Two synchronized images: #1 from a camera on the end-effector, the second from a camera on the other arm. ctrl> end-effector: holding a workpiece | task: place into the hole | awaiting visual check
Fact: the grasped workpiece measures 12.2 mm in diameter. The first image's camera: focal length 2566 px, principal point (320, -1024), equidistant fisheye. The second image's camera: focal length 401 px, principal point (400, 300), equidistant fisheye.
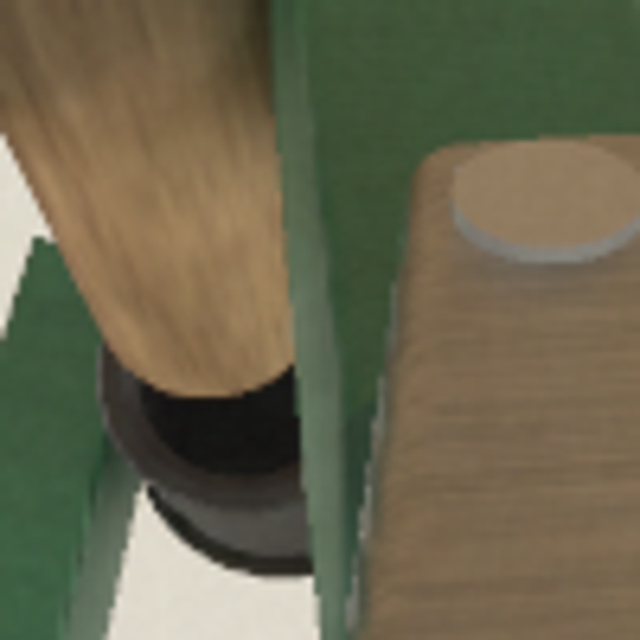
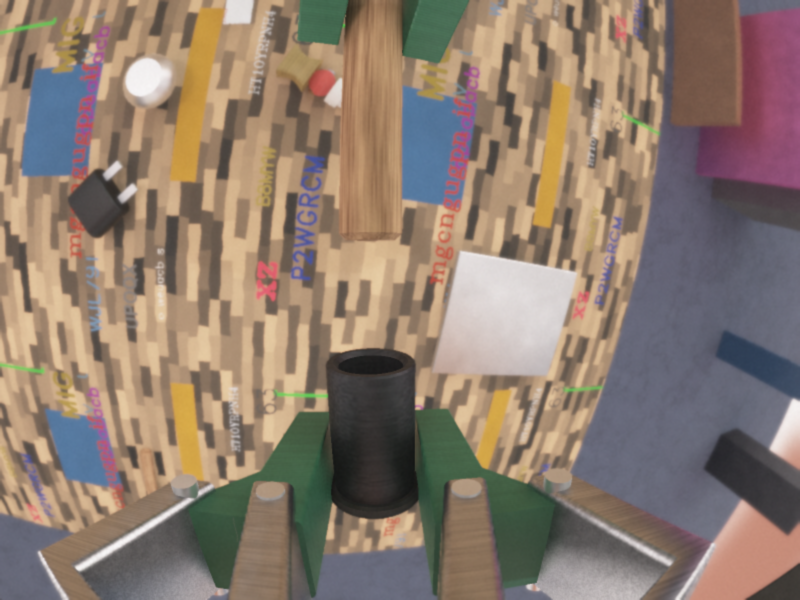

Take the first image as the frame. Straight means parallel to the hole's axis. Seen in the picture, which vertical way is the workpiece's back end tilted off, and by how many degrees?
Up, 3°

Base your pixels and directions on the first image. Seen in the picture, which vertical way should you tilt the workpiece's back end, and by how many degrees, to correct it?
Down, 3°
